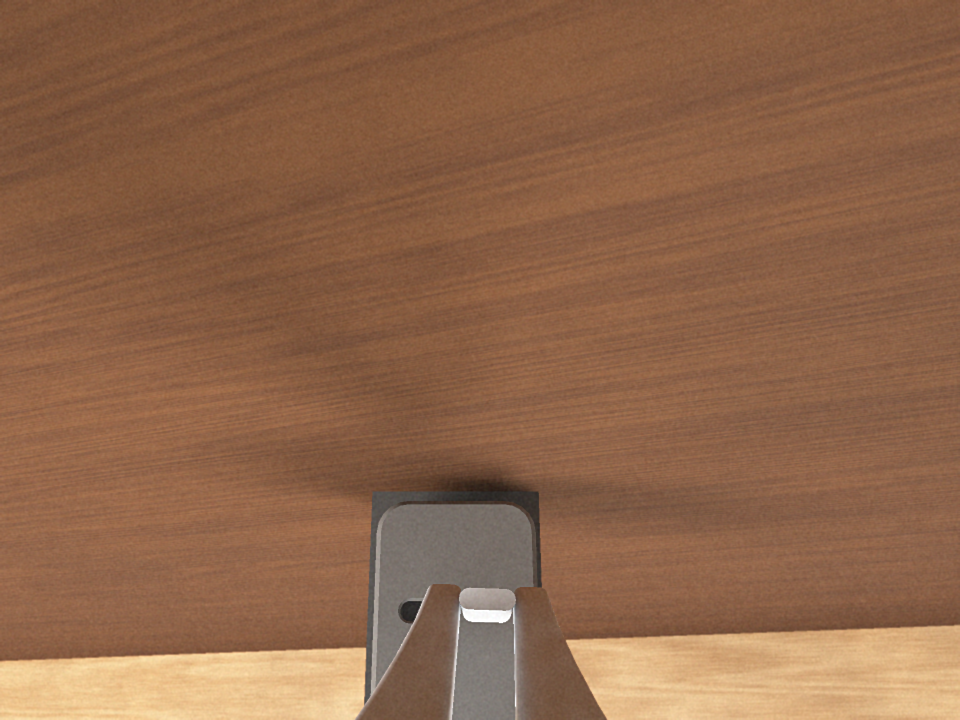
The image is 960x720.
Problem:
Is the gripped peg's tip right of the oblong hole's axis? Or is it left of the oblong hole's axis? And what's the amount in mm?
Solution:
Right, 13.4 mm
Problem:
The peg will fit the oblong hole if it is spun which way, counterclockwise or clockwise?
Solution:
counterclockwise
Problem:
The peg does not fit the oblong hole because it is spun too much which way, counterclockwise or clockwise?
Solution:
clockwise
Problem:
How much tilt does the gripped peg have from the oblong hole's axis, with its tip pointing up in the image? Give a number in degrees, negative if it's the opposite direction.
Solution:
+1
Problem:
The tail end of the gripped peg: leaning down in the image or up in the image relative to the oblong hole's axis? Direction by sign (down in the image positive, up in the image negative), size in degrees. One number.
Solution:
+1
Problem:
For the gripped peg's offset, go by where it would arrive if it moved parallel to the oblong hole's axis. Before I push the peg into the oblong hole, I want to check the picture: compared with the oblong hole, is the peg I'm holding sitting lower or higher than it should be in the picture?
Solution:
lower
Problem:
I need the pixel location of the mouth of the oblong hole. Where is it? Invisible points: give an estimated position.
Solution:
[424, 610]
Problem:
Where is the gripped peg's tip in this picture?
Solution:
[486, 612]
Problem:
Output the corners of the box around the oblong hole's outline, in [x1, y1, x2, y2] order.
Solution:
[400, 600, 448, 621]
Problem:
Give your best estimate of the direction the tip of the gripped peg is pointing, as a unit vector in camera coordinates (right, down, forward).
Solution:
[0.00, 0.35, 0.94]
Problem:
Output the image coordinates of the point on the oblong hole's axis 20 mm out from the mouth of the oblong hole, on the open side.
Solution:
[422, 600]
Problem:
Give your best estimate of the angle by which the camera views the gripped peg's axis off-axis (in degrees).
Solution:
4°
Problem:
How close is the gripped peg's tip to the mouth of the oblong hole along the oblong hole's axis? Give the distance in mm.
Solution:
Can't tell exactly when looking along the axis: about 2 to 23 mm. A look from the side would help.
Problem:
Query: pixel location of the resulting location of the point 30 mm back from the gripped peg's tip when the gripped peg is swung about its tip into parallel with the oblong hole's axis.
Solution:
[494, 595]
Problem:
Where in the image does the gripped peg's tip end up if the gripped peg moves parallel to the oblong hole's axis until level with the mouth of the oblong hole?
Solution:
[484, 618]
